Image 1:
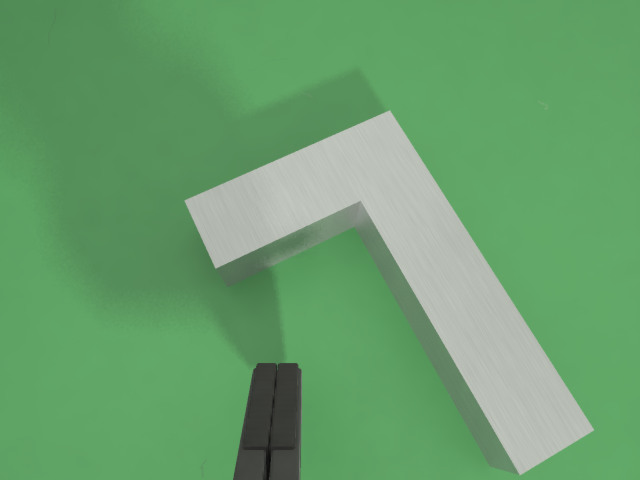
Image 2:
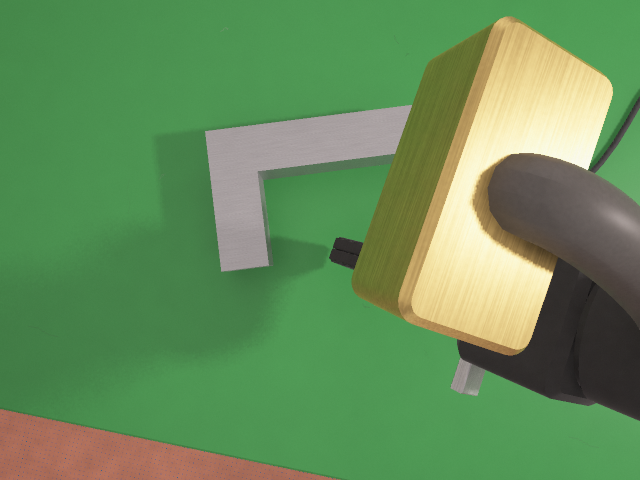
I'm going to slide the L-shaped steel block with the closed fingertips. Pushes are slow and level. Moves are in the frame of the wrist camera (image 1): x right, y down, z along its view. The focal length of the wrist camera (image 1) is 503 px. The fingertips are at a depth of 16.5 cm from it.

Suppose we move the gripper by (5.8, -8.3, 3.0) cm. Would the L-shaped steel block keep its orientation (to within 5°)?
No
